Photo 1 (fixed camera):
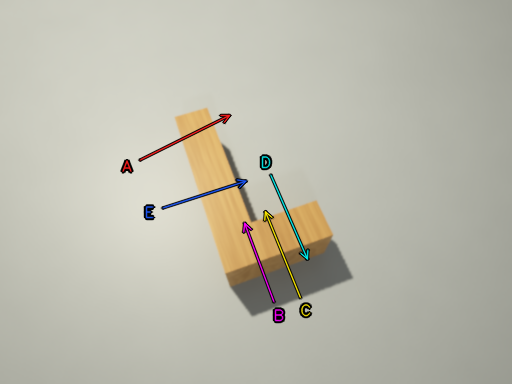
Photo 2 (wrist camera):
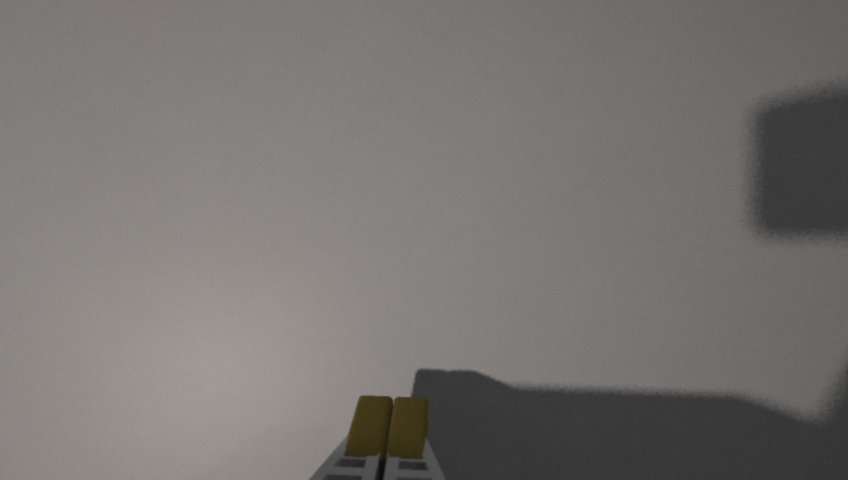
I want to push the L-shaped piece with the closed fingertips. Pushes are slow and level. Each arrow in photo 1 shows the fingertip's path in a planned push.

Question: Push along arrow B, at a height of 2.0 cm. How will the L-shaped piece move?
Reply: It slides along with almost no turn.
